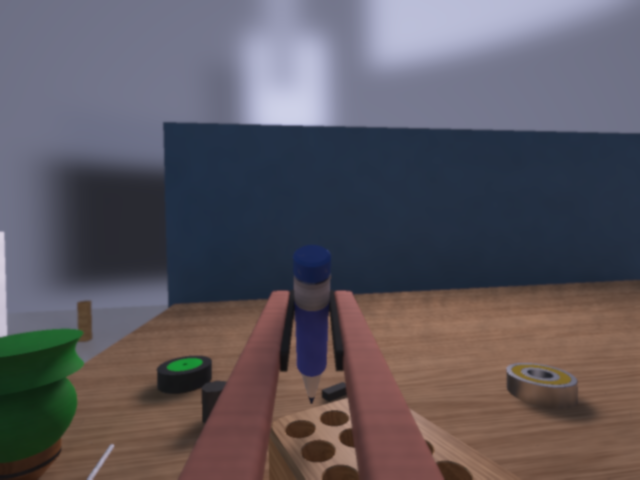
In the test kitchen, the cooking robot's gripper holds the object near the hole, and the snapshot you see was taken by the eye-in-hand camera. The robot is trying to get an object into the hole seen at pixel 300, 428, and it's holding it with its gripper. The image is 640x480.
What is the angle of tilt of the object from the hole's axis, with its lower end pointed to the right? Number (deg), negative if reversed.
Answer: -1

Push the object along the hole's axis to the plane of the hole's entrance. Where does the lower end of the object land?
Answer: (311, 417)

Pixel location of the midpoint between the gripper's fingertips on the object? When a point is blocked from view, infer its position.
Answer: (311, 297)

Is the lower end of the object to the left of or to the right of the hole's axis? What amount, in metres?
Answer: Right, 0.0055 m

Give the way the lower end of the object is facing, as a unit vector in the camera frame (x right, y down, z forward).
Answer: [-0.02, 0.85, 0.52]

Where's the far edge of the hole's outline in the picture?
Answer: (300, 420)

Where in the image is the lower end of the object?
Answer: (311, 402)

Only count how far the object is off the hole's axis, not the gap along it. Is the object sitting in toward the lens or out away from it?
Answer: out

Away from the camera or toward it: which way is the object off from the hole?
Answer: away

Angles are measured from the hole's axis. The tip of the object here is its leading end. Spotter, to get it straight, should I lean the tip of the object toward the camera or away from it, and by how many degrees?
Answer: Toward the camera, 31°

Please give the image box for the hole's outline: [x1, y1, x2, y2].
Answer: [285, 420, 315, 437]
